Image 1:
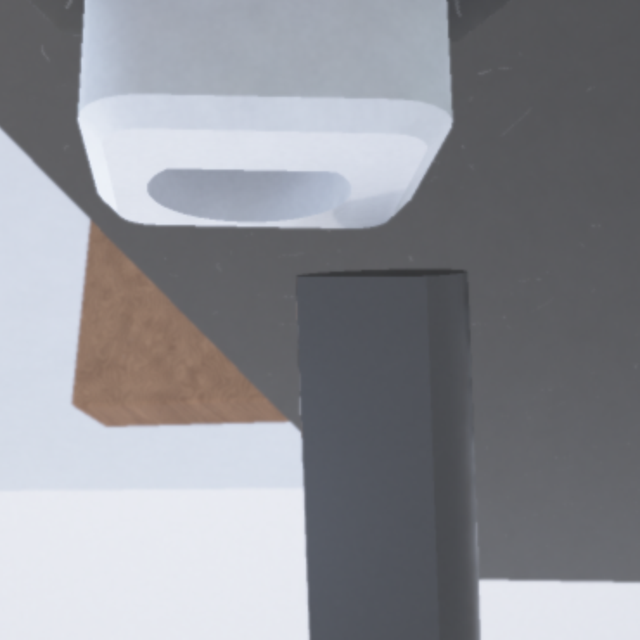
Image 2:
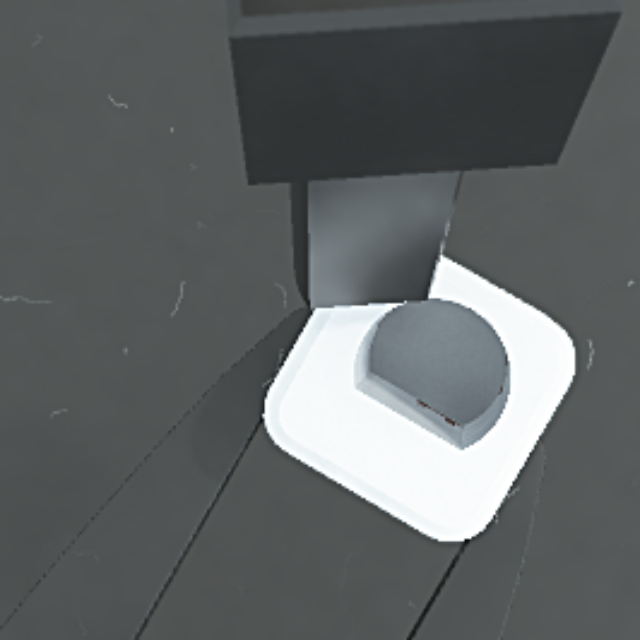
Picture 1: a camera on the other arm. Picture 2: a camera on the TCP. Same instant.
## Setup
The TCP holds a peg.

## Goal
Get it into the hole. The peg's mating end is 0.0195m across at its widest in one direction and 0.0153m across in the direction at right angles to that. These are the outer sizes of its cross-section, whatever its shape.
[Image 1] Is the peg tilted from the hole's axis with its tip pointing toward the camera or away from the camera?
Toward
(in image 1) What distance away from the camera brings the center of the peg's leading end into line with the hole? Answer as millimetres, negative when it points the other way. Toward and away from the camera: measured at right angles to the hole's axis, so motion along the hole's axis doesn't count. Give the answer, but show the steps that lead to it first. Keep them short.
Tip at (380, 273), hole at (248, 191)
Gap along the axis ≈ 6.5 mm
Pushed straight in, it lands at (379, 219)
Its miss has a component of 29.5 px away from the camera
Scale that way ≈ 2.76 px/mm
Offset = 29.5 / 2.76 = 10.7 mm
So: -10.7
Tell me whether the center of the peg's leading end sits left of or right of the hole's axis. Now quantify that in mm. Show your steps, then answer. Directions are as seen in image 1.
Tip at (380, 273), hole at (248, 191)
Gap along the axis ≈ 6.5 mm
Pushed straight in, it lands at (379, 219)
Its miss has a component of 130.0 px right
Scale that way ≈ 8.91 px/mm
Offset = 130.0 / 8.91 = 14.6 mm
So: 14.6 mm right
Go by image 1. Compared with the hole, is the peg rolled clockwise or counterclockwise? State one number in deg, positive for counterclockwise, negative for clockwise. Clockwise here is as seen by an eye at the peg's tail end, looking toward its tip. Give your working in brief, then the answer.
Across its tip, its midline runs from (306, 273) to (461, 273)
Matched to the hole, that would run from (296, 276) to (465, 270)
So it's rolled about 35° counterclockwise
So: 35
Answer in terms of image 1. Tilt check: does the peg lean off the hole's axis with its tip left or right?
Left
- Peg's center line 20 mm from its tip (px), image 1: (386, 447)
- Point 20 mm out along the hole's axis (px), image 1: (247, 374)
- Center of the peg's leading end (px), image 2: (365, 265)
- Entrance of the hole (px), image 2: (431, 377)
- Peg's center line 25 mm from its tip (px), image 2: (371, 208)
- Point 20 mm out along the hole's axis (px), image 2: (427, 389)
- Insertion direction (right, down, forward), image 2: [0.11, 0.00, 0.99]
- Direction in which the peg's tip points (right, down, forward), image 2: [0.01, 0.29, 0.96]
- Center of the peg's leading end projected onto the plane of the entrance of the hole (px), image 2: (368, 265)
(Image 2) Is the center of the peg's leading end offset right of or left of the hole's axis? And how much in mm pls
9.0 mm left
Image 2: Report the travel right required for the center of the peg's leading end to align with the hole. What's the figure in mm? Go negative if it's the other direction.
9.0
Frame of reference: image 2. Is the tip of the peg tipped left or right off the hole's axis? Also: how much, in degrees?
6 degrees left
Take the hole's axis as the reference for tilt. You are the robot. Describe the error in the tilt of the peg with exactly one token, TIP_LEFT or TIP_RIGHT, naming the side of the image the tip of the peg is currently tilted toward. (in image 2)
TIP_LEFT
